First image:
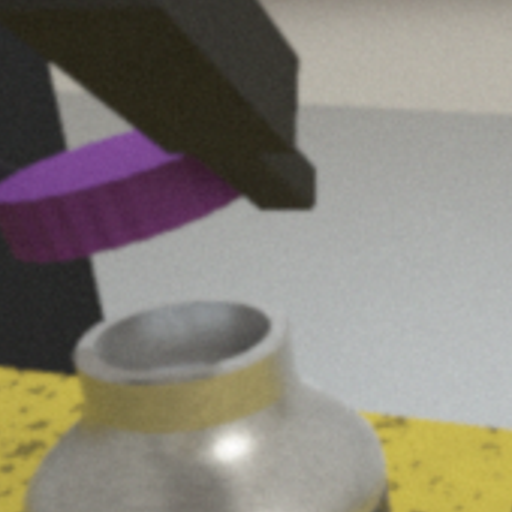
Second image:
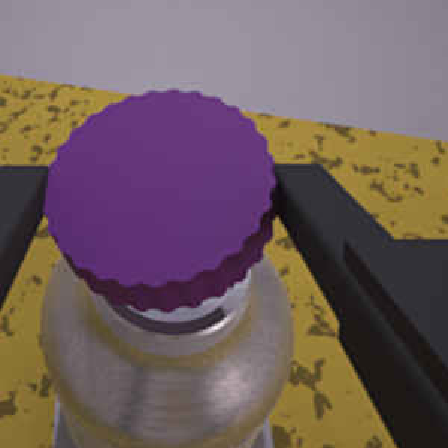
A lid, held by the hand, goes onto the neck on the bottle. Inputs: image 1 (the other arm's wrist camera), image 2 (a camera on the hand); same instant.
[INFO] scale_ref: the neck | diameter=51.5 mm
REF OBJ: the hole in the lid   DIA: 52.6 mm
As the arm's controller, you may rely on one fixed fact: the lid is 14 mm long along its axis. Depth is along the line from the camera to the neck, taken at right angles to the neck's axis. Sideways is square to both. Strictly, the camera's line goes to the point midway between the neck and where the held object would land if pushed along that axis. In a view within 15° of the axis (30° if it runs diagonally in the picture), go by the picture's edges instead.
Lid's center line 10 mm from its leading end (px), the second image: [156, 182]
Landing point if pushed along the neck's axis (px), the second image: [160, 265]
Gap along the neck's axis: 33.2 mm
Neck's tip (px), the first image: [184, 334]
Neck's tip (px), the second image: [170, 254]
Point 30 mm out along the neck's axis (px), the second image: [174, 198]
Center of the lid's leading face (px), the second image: [163, 204]

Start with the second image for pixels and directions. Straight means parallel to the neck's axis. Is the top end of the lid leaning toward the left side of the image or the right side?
Left side

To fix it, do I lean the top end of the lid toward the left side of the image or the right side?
Right side
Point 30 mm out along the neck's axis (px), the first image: [163, 218]
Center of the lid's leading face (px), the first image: [140, 211]
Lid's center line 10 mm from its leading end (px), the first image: [123, 170]
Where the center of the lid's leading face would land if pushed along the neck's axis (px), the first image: [165, 340]

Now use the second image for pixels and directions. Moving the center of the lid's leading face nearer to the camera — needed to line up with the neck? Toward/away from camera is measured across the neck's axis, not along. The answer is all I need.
No

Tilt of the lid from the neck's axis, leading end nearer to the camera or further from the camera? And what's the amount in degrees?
2° further

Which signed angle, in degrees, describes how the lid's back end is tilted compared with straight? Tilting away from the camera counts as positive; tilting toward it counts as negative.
-2°
